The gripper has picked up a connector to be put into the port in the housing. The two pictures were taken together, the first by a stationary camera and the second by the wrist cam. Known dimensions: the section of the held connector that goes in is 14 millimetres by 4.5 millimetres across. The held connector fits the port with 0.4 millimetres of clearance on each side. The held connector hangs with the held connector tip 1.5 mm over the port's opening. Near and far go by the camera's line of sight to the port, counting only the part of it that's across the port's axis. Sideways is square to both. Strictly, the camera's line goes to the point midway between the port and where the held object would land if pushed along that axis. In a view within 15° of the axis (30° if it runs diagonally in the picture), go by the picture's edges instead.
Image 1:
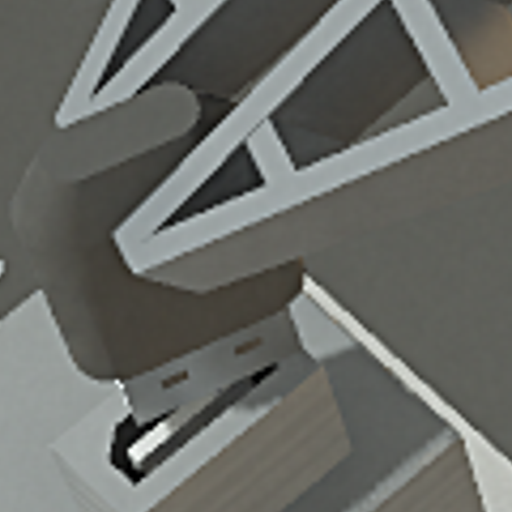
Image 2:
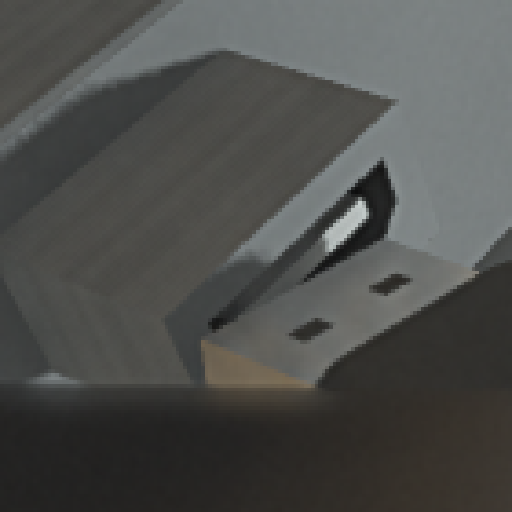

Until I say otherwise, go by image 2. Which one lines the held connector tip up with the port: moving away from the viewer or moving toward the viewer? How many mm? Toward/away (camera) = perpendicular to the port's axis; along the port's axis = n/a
Away, 1.5 mm
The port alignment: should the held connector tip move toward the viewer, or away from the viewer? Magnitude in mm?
Away, 1.5 mm
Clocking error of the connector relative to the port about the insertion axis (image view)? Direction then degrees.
CW 17 deg
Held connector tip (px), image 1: (211, 367)
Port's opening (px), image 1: (186, 405)
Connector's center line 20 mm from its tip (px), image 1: (160, 237)
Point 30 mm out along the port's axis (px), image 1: (107, 209)
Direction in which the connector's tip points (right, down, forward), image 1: [0.00, 0.51, 0.86]
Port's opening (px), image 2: (312, 271)
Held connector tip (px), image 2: (297, 320)
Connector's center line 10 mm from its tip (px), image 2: (435, 375)
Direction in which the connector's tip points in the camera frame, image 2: [-0.82, -0.26, 0.51]
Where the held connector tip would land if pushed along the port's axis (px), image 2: (277, 312)
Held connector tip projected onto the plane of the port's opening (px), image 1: (214, 376)
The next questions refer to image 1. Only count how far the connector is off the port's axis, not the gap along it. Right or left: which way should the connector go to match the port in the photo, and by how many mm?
Left, 2.8 mm
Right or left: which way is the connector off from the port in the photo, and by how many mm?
Right, 2.8 mm
